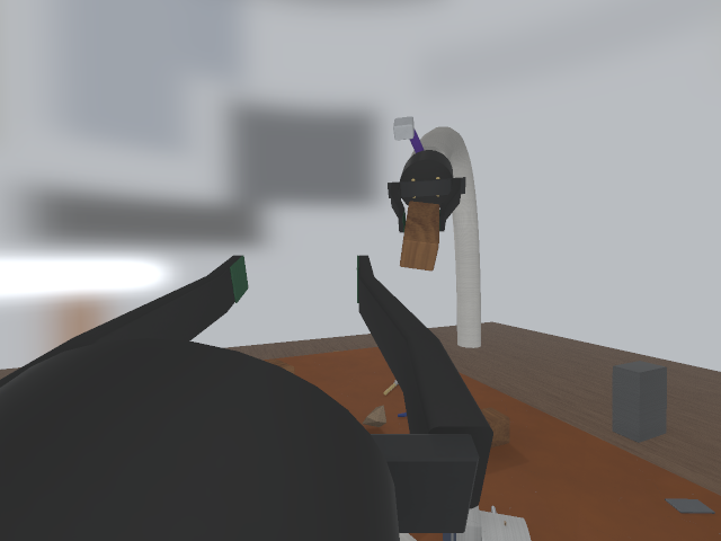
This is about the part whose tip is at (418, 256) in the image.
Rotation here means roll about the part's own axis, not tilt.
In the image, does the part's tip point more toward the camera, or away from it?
Toward
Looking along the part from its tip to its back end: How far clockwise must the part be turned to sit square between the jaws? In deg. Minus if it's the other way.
-11
